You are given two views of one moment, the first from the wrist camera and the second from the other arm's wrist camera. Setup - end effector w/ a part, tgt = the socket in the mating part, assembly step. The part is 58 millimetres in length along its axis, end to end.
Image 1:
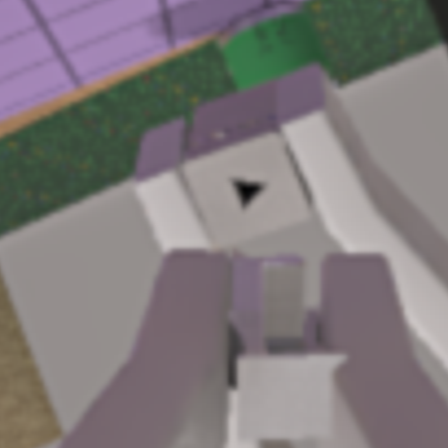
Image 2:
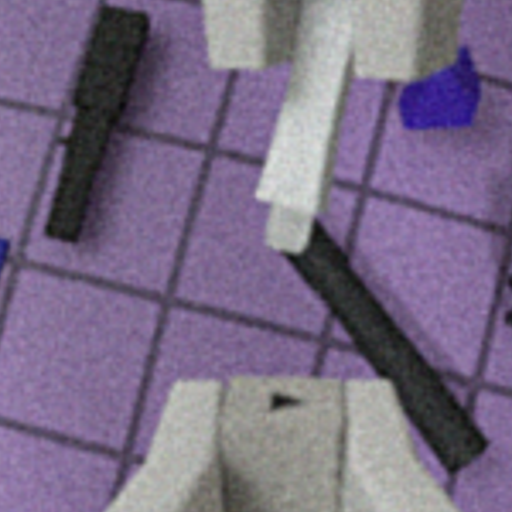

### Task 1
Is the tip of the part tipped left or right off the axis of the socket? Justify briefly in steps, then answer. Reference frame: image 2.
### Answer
Tip at [282, 248]
30 mm back along its center line: [326, 56]
If it were straight, that would be at [282, 51]
The difference has a component of 44.7 px right
At about 6.89 px/mm, that's 44.7 / 6.89 = 6.5 mm
Its back end leans asin(6.5 / 30) = 13° that way, so its tip points left
Final answer: Left

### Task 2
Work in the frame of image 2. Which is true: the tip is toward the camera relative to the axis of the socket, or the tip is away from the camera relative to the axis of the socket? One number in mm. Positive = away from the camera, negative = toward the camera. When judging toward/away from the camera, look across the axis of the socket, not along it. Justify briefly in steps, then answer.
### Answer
Image 2: tip at [282, 248], socket at [283, 401]
Image 1: tip at [241, 263], socket at [247, 191]
Let g be the gap along the axis, d the offset away from image 2's camera, and s the offset to the right in image 2
s ≈ -0.3 mm
In image 2 it looks 23.4 mm out along the axis: 0.89 g + 0.46 d = 23.4
In image 1 it looks 11.8 mm out along the axis: 0.41 g - 0.8 d - 0.44 s = 11.8
Solving: g = 26.7 mm, d = -0.9 mm
Final answer: -0.9

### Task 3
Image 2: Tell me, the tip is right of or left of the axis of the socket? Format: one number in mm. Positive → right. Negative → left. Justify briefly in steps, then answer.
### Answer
Tip at [282, 248], socket at [283, 401]
Gap along the axis ≈ 26.7 mm
Pushed straight in, it lands at [281, 403]
Its miss has a component of 1.8 px left
Scale that way ≈ 6.06 px/mm
Offset = 1.8 / 6.06 = 0.3 mm
Final answer: -0.3

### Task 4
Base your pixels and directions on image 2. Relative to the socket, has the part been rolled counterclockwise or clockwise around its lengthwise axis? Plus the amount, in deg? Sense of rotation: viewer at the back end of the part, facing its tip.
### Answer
Unclear from this view: probably between 26 deg clockwise and 6 deg counterclockwise. I'd look again from closer, or from another side.

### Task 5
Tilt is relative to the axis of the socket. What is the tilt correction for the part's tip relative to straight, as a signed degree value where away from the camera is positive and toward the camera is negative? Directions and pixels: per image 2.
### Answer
+8°

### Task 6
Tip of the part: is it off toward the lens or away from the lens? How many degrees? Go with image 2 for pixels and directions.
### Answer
Toward the lens, 8°
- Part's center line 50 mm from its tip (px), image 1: [282, 374]
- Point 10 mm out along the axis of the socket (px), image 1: [245, 214]
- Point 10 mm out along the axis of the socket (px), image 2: [283, 346]
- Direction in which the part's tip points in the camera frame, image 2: [-0.22, 0.92, 0.33]
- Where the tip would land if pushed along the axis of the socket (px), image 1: [247, 195]

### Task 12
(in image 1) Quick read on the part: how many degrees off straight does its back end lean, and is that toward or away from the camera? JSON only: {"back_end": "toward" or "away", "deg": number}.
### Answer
{"back_end": "toward", "deg": 13}

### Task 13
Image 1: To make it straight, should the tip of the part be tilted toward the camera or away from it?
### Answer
The tip should be tilted 13° toward the camera.

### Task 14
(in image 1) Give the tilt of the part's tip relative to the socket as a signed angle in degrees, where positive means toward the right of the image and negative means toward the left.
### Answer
-7°

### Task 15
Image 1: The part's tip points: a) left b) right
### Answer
a
